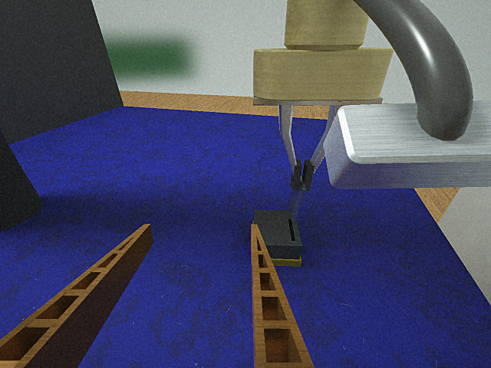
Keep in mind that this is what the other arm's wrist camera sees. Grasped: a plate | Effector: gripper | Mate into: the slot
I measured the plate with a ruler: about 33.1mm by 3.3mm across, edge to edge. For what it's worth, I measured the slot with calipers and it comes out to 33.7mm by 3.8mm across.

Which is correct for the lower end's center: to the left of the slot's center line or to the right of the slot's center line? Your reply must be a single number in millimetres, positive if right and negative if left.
-3.0
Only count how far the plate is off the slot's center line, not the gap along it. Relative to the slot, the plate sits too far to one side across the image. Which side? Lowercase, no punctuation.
left
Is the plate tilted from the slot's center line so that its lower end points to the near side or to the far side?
near side
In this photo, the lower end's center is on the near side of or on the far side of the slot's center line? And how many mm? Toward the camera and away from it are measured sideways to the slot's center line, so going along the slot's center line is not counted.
far side, 14.0 mm
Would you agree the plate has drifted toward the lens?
No
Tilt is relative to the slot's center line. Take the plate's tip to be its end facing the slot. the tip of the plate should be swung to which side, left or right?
right
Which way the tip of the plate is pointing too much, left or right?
It points too much to the left.
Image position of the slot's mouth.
[291, 229]
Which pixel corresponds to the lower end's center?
[291, 211]
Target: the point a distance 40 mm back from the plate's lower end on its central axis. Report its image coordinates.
[301, 182]
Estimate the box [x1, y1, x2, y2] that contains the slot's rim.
[288, 219, 295, 240]
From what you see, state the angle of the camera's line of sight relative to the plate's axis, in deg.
55°
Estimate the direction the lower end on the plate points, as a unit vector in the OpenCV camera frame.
[-0.15, 0.84, 0.51]
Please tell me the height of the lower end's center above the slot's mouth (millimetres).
13.9 mm
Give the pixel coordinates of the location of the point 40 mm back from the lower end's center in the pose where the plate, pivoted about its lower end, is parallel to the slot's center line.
[295, 182]
